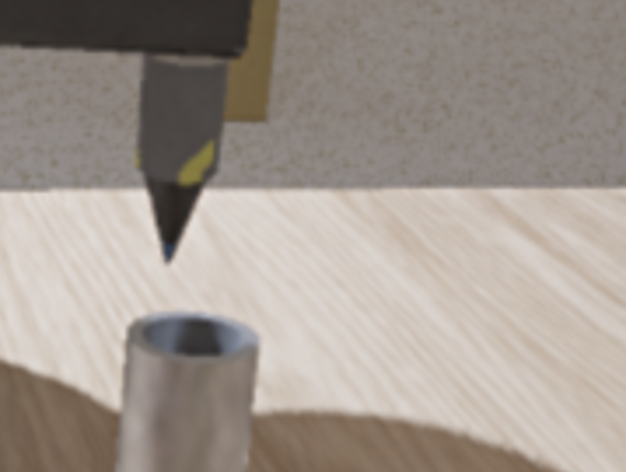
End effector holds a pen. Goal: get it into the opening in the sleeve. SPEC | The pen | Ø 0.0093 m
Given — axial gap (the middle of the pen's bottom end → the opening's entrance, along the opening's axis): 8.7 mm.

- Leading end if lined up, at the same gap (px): (200, 265)
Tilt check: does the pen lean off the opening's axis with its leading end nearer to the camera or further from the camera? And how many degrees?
5° further
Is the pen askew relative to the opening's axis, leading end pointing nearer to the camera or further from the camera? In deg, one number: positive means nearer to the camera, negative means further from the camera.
-5
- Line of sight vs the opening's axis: 68°
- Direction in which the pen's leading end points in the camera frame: [-0.07, 0.82, 0.57]
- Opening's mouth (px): (193, 336)
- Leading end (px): (167, 263)
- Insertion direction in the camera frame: [-0.06, 0.86, 0.50]
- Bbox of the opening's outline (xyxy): [141, 316, 244, 356]
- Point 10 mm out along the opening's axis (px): (201, 254)
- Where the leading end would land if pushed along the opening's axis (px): (161, 334)
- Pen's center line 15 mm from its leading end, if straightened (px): (178, 132)
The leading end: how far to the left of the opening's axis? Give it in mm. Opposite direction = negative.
+3.7
